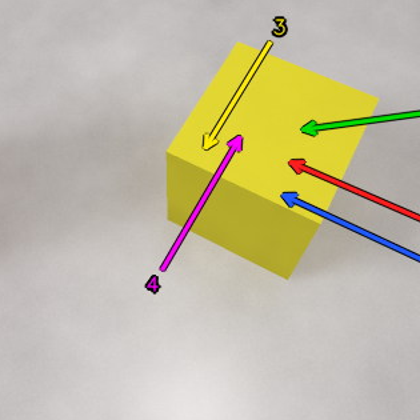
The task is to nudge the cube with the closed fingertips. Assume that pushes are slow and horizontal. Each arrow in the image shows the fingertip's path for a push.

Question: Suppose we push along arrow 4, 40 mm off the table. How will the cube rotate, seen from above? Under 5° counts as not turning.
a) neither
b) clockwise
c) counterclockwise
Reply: b
